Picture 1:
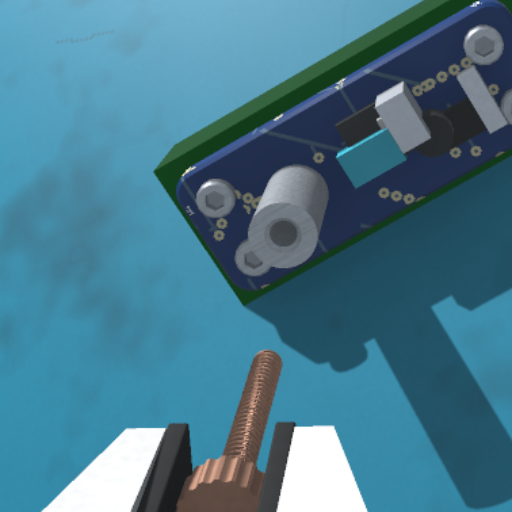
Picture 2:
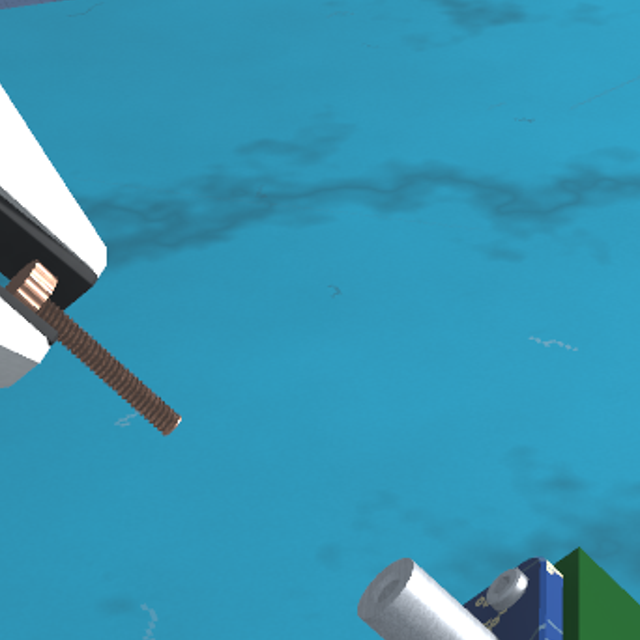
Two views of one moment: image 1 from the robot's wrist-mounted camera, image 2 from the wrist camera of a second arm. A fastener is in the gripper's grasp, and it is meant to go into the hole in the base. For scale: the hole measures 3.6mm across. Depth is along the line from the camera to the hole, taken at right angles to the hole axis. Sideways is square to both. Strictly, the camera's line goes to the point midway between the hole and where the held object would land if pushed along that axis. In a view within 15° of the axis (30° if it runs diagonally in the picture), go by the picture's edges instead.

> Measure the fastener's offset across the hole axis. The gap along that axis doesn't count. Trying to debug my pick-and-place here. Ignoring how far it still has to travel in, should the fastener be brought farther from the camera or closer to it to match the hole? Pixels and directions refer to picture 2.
Farther

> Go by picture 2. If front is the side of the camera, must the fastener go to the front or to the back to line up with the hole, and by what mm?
To the back, 1.7 mm.

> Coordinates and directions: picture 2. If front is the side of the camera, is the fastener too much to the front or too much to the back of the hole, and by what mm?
Too much to the front, 1.7 mm.

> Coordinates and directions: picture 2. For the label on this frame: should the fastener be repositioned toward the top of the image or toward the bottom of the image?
Top

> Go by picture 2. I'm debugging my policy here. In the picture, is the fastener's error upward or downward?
Downward
